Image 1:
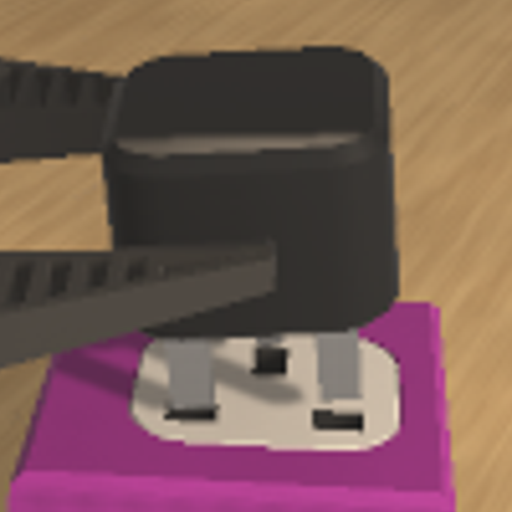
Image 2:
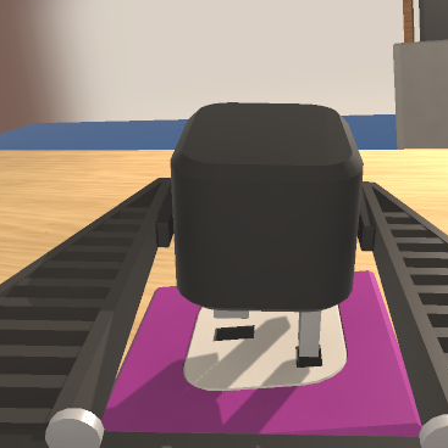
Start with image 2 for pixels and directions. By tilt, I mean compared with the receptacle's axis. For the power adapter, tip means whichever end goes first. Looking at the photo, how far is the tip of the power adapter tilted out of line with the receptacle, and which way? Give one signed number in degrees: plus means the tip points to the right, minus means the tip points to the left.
-6°
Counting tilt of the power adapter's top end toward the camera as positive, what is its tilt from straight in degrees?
8°
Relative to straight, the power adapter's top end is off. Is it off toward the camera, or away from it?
toward
